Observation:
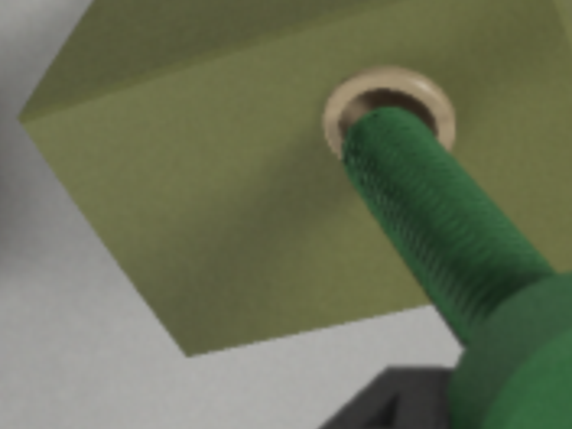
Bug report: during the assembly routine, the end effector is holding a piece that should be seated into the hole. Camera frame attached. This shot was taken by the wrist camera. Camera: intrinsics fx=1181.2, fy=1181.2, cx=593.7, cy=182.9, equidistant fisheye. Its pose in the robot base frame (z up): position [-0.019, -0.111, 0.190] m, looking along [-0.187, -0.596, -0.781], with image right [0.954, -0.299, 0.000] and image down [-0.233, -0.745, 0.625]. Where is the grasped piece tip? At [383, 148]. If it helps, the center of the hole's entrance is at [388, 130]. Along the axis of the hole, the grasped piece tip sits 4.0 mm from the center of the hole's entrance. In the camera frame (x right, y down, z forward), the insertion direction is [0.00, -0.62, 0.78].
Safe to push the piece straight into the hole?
No. Tilt the piece's rear end 21° to the left and 20° further from the camera, pivoting on its tip. Then push it straight in.
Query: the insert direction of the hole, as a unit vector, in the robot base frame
[0.00, 0.00, -1.00]
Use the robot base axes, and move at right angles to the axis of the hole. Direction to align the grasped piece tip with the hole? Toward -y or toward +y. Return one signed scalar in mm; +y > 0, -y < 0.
0.0
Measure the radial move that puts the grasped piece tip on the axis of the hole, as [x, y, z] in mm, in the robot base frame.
[0.0, 0.0, 0.0]
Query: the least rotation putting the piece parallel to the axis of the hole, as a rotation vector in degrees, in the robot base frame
[4, -28, 0]
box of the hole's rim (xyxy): [338, 88, 438, 169]
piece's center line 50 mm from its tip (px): [537, 345]
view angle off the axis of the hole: 37°
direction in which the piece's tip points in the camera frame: [-0.43, -0.39, 0.81]
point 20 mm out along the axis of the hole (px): [365, 230]
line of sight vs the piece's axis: 27°
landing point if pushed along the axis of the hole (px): [388, 130]
